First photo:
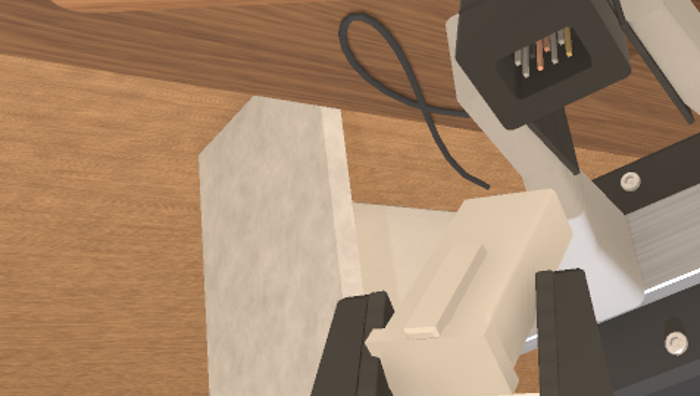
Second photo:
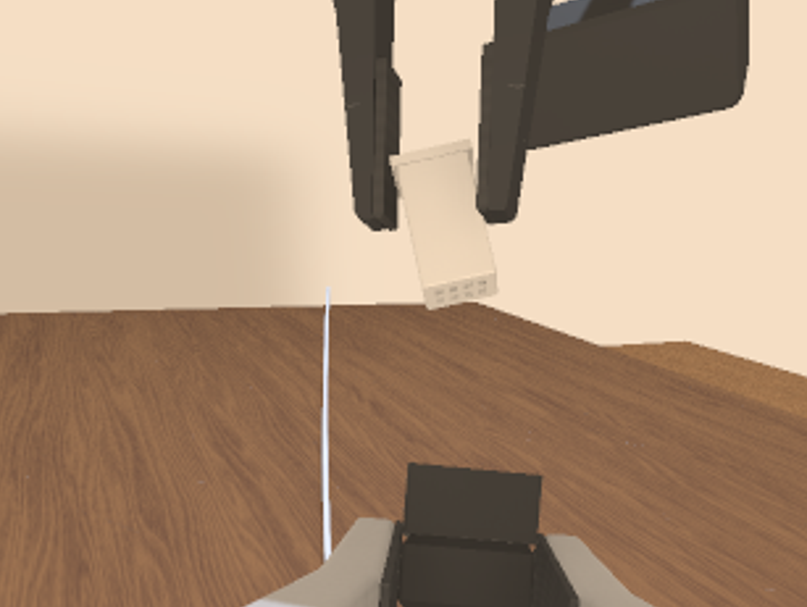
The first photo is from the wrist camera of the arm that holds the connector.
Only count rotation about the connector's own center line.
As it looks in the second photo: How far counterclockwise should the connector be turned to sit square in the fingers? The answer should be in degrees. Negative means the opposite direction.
12

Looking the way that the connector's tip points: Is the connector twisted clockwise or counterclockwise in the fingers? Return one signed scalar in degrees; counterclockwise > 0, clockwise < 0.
12

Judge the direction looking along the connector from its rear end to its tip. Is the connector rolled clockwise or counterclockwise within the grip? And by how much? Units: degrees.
counterclockwise, 12 degrees
